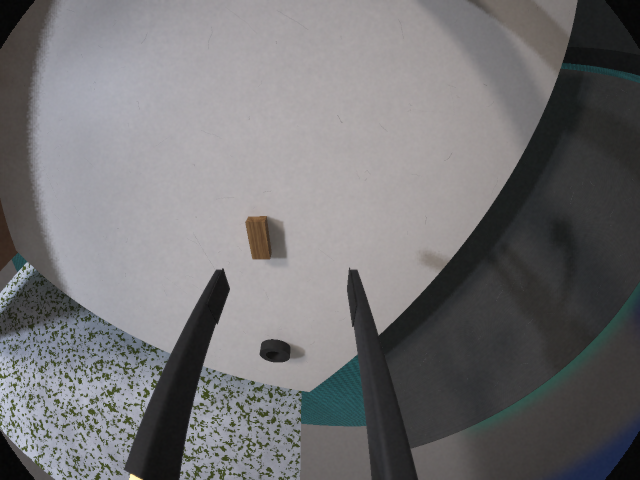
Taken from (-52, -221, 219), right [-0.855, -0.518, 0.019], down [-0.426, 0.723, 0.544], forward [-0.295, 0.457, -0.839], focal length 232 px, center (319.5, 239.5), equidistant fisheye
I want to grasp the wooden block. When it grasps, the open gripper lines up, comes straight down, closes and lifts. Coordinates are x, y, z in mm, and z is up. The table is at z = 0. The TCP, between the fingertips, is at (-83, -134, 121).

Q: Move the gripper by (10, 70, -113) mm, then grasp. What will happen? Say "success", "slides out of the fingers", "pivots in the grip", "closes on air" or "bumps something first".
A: success
